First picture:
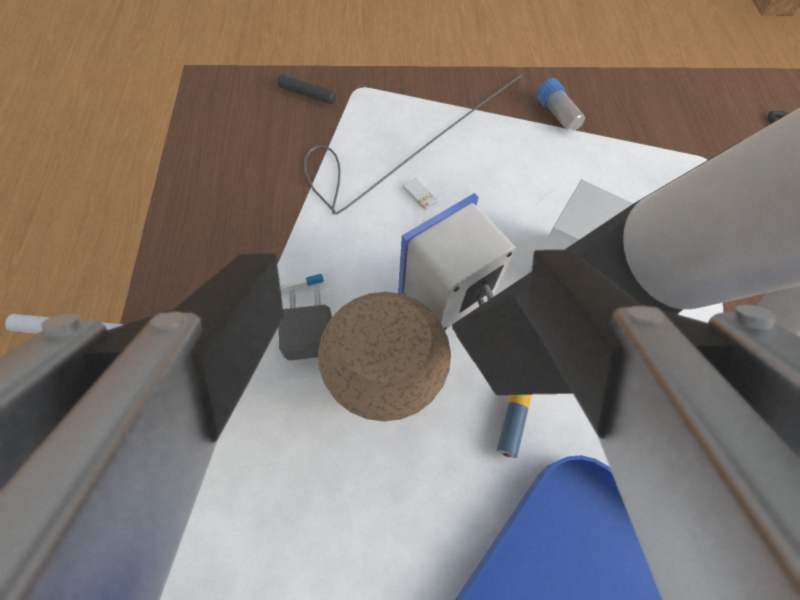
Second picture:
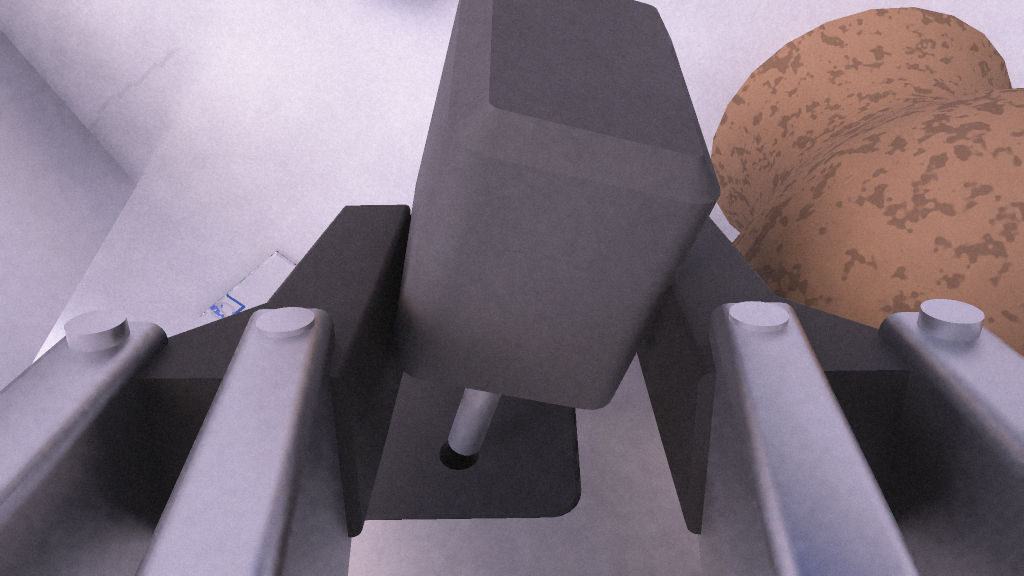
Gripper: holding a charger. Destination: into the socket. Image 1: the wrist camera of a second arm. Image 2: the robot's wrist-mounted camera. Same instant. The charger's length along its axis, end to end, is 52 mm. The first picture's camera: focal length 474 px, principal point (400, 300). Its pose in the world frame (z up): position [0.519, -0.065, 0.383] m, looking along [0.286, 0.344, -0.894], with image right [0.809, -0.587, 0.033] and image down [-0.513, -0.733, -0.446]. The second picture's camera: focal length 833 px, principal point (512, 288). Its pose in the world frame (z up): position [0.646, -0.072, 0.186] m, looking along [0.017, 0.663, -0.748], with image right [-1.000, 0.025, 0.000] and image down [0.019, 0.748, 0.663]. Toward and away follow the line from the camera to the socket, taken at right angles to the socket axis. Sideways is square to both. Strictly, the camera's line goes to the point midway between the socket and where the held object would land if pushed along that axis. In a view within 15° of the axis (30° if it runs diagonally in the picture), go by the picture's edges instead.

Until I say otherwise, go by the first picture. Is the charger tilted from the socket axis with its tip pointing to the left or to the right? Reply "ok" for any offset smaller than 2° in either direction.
right

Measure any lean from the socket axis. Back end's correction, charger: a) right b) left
a

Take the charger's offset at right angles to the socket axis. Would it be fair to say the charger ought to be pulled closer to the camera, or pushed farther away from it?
pushed

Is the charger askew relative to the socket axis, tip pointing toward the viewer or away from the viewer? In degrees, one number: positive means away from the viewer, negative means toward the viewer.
7.4

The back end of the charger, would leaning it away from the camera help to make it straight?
Yes
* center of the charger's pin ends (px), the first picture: (482, 292)
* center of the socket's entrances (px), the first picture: (480, 289)
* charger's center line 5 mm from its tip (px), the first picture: (485, 299)
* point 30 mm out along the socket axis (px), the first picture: (511, 324)
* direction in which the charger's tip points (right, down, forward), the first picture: [-0.33, -0.85, 0.41]
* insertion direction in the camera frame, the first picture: [-0.59, -0.73, 0.34]
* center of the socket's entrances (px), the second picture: (462, 398)
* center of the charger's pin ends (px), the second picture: (466, 388)
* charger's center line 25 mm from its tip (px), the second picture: (514, 251)
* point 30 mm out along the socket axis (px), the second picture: (446, 227)
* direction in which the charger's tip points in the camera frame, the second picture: [-0.26, 0.72, 0.64]
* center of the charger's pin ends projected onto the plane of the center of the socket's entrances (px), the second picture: (467, 400)
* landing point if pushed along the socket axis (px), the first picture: (480, 290)
